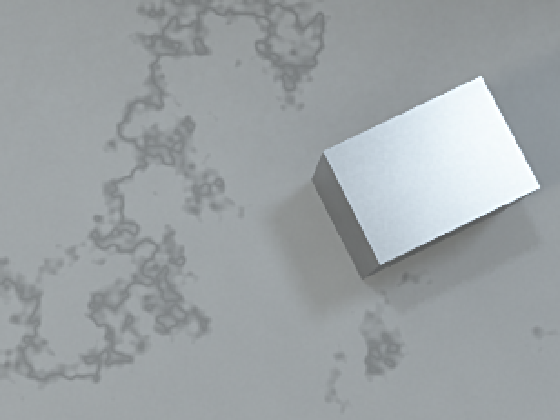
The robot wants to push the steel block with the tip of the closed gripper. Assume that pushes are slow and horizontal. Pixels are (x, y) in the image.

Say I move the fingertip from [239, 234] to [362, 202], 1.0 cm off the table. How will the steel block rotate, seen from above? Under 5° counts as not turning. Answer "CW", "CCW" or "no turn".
no turn
